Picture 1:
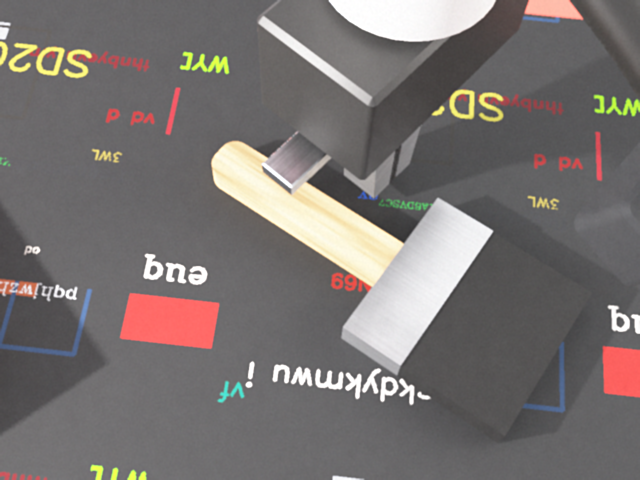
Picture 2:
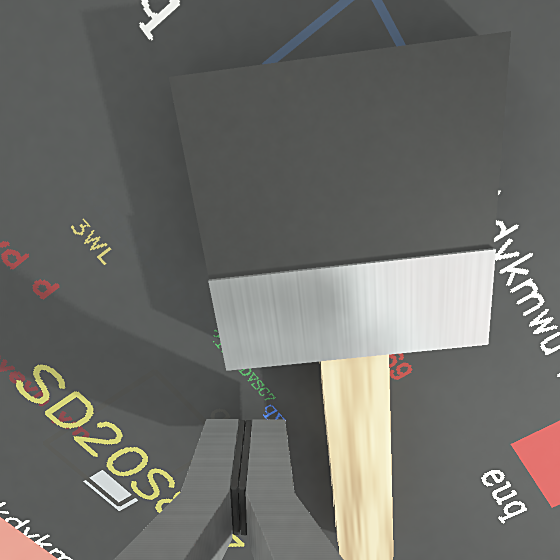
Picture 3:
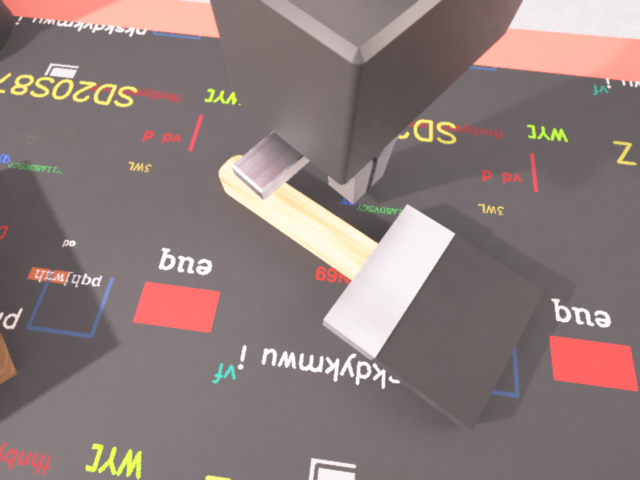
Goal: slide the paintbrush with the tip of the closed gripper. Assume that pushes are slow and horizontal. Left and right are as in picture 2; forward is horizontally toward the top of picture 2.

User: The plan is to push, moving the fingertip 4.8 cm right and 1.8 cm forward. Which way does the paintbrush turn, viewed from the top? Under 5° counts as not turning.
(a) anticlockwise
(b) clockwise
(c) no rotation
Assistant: a

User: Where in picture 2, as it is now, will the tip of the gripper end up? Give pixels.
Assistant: [413, 392]

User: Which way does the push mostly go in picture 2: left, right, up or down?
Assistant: right

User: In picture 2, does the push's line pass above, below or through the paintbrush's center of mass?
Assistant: Below it

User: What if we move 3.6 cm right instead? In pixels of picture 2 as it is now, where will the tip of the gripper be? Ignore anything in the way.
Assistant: [366, 441]

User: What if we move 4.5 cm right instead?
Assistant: [396, 441]
